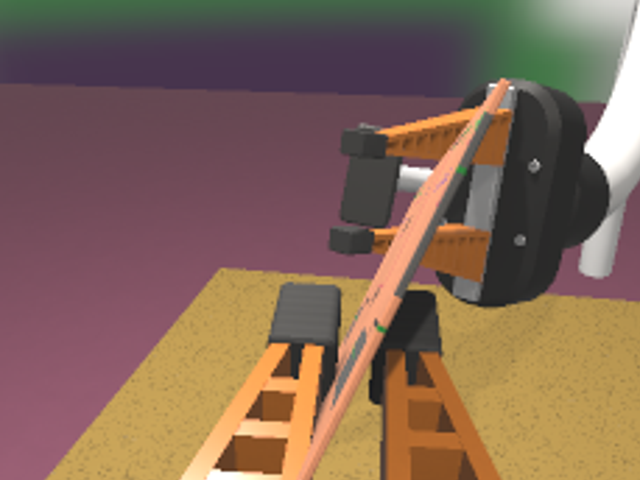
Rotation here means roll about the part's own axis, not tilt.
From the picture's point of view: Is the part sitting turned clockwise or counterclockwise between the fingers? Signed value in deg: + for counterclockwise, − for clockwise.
-23

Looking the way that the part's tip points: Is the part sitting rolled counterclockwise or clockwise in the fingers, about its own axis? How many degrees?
Clockwise, 23 deg
